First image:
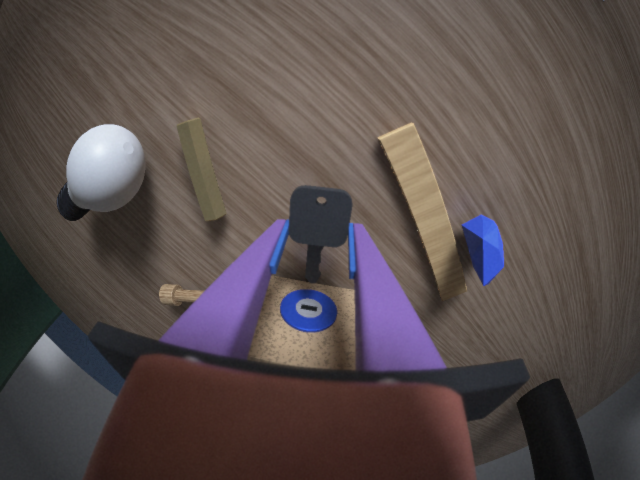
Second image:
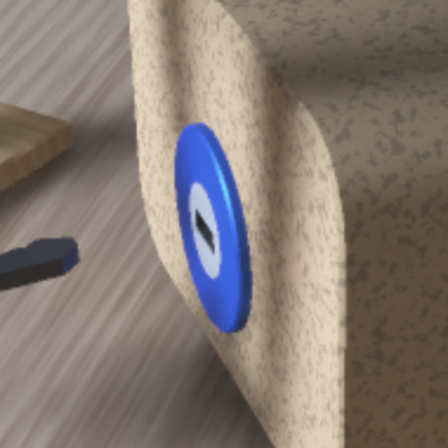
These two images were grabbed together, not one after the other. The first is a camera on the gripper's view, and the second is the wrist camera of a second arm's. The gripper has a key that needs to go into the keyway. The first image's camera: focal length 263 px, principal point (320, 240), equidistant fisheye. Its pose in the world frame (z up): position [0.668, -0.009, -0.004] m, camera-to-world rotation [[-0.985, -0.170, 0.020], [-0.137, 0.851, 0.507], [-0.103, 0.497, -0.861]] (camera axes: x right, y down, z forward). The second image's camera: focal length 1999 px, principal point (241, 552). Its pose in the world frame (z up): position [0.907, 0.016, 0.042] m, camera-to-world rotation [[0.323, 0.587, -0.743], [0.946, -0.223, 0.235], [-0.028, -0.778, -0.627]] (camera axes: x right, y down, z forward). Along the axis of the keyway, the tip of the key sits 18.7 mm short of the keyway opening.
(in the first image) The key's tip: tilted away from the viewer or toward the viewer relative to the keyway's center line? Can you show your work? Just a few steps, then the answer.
If it were straight, the key would be seen about 50° from end-on
It's seen about 53° from end-on
Its rear end leans 53 - 50 = 3° away from the viewer, so its tip points toward the viewer
Answer: toward
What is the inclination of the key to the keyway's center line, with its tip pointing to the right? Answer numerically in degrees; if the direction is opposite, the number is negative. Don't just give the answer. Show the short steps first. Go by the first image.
Tip at (313, 281)
30 mm back along its center line: (319, 222)
If it were straight, that would be at (322, 224)
The difference has a component of 3.3 px to the left
At about 2.48 px/mm, that's 3.3 / 2.48 = 1.3 mm
Its rear end leans asin(1.3 / 30) = 2° that way, so its tip points to the right
Answer: +2
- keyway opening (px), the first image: (309, 307)
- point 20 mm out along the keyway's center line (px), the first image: (313, 278)
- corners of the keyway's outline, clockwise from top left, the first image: (301, 304), (317, 307), (316, 311), (300, 308)
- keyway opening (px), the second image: (205, 230)
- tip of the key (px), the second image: (76, 249)
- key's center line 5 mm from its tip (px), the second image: (41, 257)
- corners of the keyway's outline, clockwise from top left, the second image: (195, 206), (213, 233), (214, 255), (196, 227)
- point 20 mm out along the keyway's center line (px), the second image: (67, 257)
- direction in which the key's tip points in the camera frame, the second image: [0.93, -0.28, 0.24]
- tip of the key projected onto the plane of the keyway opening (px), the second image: (204, 224)
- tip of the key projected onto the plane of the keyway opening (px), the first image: (308, 309)
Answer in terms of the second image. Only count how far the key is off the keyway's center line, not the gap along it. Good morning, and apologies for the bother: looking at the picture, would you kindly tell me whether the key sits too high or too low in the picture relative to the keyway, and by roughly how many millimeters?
Too high, by 0.9 mm
